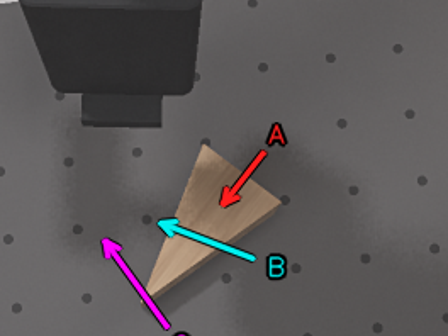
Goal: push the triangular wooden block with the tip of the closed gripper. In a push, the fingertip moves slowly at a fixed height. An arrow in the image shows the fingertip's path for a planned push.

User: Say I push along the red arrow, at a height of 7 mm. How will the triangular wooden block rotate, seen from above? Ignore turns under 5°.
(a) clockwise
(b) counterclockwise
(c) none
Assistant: c
